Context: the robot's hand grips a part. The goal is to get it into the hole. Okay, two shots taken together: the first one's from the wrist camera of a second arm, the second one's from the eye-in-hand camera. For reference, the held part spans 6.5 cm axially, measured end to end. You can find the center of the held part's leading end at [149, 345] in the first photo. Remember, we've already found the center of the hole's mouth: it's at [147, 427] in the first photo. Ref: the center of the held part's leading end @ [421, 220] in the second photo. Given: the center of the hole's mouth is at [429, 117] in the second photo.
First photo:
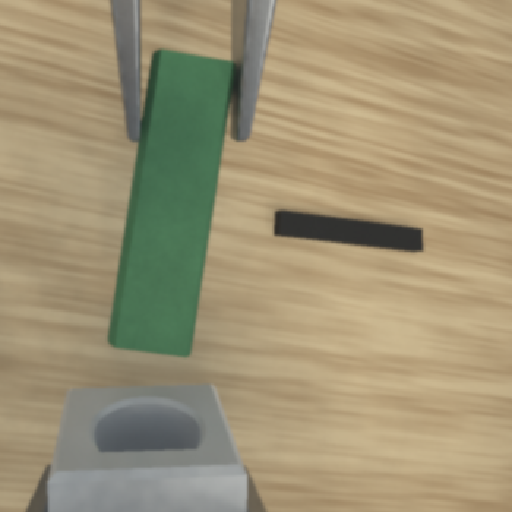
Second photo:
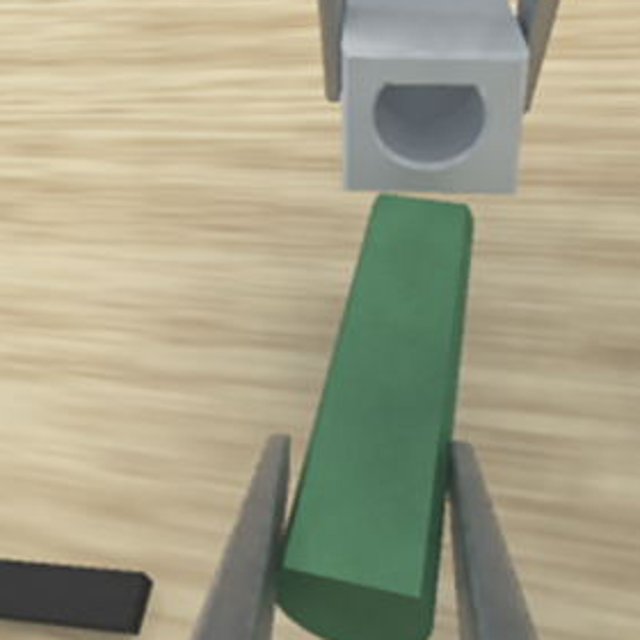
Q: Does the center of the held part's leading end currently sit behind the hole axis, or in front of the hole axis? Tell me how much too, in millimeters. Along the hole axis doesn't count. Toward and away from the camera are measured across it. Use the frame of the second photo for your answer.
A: 15.8 mm behind
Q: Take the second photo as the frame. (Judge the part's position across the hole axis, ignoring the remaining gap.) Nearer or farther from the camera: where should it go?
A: nearer
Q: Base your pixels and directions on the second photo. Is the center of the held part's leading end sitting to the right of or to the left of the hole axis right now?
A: Left
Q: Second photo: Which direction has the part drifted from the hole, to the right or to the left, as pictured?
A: It has drifted to the left.
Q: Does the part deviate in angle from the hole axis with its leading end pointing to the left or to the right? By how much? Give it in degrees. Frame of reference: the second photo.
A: 10° right
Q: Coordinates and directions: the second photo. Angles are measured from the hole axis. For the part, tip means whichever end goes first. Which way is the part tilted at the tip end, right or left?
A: Right
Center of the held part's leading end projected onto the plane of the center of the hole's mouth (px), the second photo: [419, 190]
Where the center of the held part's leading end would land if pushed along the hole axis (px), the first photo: [149, 386]
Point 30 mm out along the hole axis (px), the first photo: [146, 279]
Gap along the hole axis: 9.9 mm
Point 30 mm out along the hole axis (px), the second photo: [440, 213]
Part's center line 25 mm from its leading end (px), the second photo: [401, 329]
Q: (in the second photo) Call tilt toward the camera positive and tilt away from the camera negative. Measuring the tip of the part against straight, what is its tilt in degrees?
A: +5°
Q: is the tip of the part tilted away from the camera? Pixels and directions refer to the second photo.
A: no
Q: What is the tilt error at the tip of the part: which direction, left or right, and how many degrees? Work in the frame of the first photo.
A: Left, 9°
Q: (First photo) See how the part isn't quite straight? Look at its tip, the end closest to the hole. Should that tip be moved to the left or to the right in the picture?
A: Right
